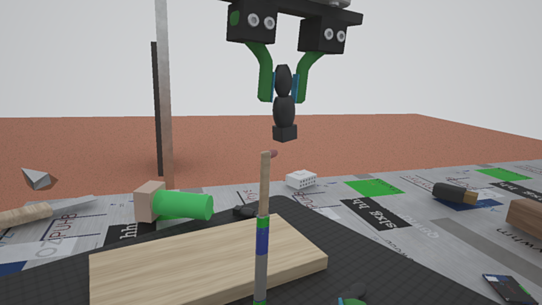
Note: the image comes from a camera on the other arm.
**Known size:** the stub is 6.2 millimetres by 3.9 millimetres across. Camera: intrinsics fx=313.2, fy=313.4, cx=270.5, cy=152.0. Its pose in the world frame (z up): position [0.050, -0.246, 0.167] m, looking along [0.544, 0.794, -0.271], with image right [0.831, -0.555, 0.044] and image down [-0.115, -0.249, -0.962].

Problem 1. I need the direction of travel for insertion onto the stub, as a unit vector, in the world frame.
[0.00, 0.00, -1.00]

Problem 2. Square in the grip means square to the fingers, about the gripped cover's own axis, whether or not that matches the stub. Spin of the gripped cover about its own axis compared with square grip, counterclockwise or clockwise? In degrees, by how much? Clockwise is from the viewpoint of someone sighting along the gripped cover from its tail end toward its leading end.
Counterclockwise, 9°

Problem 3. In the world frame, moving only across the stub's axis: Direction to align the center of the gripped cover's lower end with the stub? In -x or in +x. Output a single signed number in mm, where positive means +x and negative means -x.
-8

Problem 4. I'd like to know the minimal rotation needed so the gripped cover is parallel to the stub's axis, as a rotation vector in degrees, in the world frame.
[0, 7, 0]

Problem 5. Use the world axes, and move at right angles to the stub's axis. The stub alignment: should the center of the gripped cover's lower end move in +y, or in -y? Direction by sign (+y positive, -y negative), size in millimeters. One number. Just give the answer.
7

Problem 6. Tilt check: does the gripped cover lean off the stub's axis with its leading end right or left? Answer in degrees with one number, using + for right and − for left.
5

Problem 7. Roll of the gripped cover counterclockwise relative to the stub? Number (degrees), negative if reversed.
2

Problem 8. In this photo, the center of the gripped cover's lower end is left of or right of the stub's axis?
Right

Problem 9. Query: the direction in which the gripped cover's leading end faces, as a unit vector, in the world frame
[0.12, 0.00, -0.99]
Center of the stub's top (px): (265, 151)
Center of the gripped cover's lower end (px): (285, 139)
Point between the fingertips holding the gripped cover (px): (281, 102)
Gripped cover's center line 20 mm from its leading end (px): (283, 103)
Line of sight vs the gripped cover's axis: 73°
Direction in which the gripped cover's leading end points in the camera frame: [0.05, 0.94, 0.33]
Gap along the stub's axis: 8 mm
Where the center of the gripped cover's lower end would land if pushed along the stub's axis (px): (284, 153)
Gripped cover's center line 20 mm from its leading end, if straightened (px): (287, 103)
